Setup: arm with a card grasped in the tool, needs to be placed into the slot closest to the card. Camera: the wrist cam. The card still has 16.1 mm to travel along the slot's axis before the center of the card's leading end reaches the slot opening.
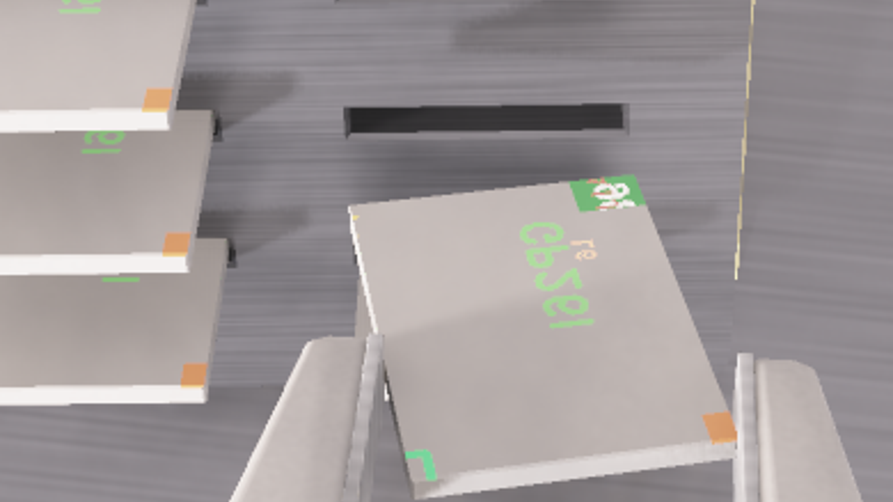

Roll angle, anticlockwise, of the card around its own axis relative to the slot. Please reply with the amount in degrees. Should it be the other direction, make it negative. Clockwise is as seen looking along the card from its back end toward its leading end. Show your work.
Across its leading end, its midline runs from x=349, y=214 to x=633, y=183
Matched to the slot, that would run from x=349, y=217 to x=633, y=179
So it's rolled about 2° clockwise
Answer: -2

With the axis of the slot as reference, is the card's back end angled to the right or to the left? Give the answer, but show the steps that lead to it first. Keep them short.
Leading end at x=492, y=198
30 mm back along its center line: x=570, y=450
If it were straight, that would be at x=492, y=458
The difference has a component of 78.5 px to the right
At about 13.85 px/mm, that's 78.5 / 13.85 = 5.7 mm
Its back end leans asin(5.7 / 30) = 11° that way, so its leading end points to the left
Answer: Right

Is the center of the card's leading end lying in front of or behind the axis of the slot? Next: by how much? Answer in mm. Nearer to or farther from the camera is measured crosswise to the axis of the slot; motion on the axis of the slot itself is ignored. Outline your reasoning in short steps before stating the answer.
Leading end at x=492, y=198, slot at x=486, y=122
Gap along the axis ≈ 16.1 mm
Pushed straight in, it lands at x=492, y=85
Its miss has a component of 36.6 px toward the viewer
Scale that way ≈ 9.03 px/mm
Offset = 36.6 / 9.03 = 4.1 mm
Answer: 4.1 mm in front
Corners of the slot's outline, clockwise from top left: x=348, y=111, x=624, y=107, x=623, y=132, x=350, y=136
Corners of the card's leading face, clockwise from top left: x=349, y=203, x=633, y=173, x=632, y=193, x=349, y=224
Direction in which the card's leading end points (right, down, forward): [-0.18, -0.57, 0.80]
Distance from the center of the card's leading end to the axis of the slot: 4.1 mm
